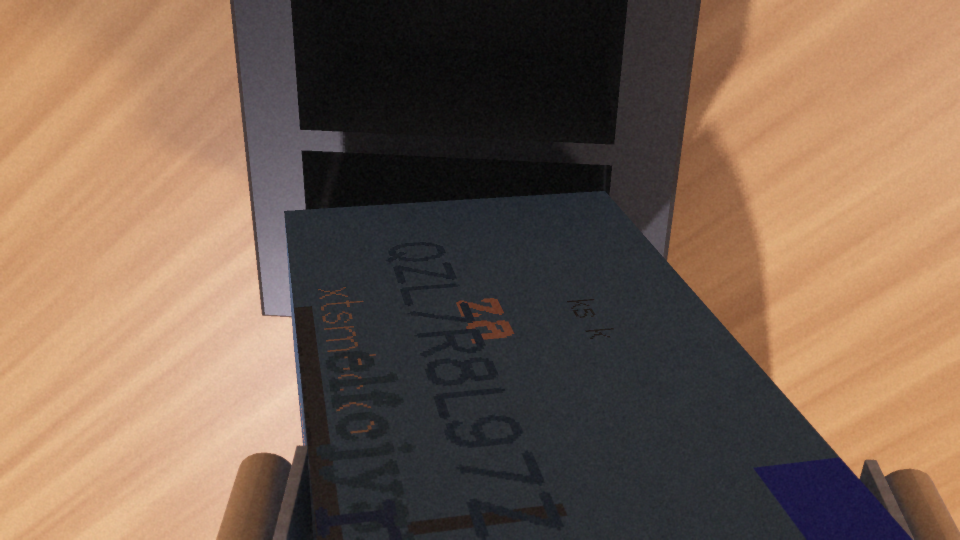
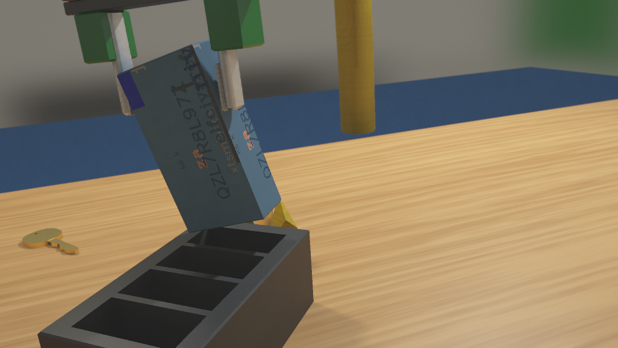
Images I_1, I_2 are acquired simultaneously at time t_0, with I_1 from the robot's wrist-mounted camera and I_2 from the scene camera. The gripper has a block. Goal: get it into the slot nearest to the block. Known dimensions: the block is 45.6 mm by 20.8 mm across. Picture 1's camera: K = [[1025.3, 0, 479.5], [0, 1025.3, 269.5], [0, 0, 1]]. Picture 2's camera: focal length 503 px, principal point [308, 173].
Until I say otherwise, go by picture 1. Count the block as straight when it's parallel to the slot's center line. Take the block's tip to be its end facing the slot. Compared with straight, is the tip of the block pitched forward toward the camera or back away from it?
The tip is pitched back away from the camera.
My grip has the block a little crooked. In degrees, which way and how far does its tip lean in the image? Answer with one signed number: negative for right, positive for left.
15°
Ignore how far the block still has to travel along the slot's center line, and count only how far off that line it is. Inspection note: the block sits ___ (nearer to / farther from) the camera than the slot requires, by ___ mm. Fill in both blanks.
Farther from, 1.3 mm
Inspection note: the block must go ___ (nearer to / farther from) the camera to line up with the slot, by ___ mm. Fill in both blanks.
Nearer to, 1.3 mm
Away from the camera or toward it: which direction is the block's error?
Away from the camera.
